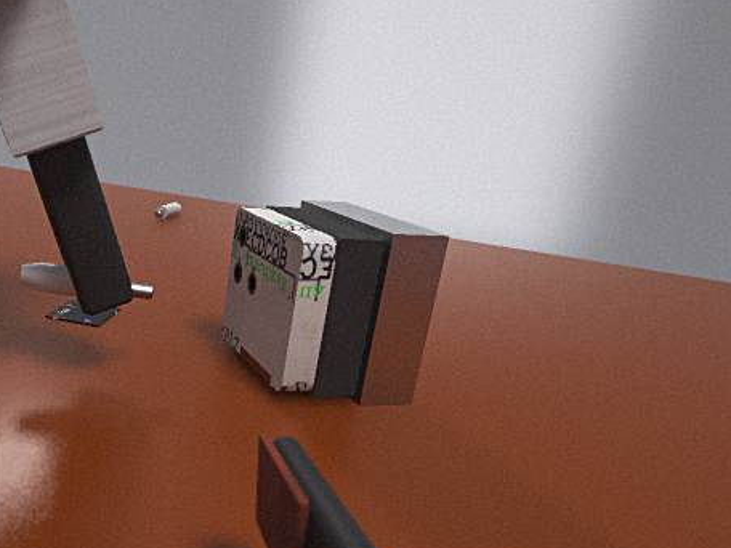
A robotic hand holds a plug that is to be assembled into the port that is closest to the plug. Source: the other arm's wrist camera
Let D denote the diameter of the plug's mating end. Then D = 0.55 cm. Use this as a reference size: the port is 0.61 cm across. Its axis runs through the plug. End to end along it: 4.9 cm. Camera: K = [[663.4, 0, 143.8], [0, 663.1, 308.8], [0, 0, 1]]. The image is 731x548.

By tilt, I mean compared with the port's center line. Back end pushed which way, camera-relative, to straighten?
Toward the camera.

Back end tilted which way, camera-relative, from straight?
Away from the camera.

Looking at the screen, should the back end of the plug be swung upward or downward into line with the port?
downward

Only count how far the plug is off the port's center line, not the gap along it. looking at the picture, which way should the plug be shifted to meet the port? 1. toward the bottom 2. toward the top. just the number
2

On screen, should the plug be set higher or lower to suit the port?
higher
